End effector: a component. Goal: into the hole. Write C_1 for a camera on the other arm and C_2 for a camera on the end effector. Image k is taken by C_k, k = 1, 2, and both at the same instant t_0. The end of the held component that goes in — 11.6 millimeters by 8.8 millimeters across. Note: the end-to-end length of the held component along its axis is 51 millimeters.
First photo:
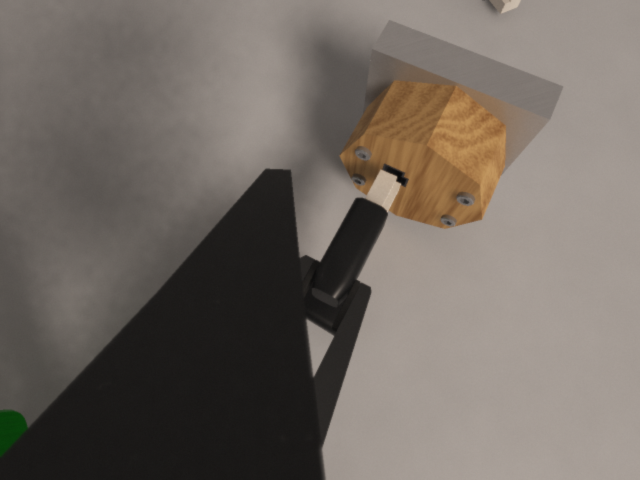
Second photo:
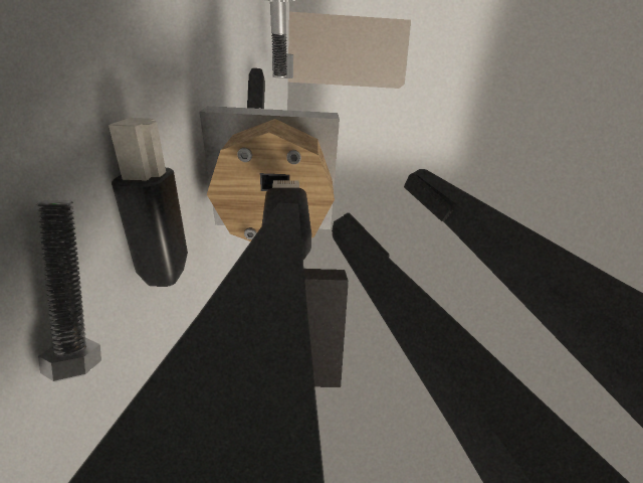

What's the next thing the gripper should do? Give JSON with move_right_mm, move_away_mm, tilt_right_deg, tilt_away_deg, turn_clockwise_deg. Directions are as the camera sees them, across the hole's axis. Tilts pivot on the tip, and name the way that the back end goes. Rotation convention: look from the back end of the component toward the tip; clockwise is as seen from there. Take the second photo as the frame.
{"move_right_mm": -5.5, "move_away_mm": 1.7, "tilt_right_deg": -4, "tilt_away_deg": 1, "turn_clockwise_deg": 1}
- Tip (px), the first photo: (386,180)
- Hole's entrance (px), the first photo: (391,176)
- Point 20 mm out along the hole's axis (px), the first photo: (370,218)
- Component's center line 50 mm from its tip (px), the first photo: (326,294)
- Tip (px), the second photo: (286,187)
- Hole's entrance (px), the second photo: (275,182)
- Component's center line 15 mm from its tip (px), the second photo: (286,201)
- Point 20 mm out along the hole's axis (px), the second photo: (270,201)
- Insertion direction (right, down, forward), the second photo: [-0.02, -0.54, 0.84]
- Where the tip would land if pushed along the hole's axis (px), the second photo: (287,182)
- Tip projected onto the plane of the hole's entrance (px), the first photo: (393,168)
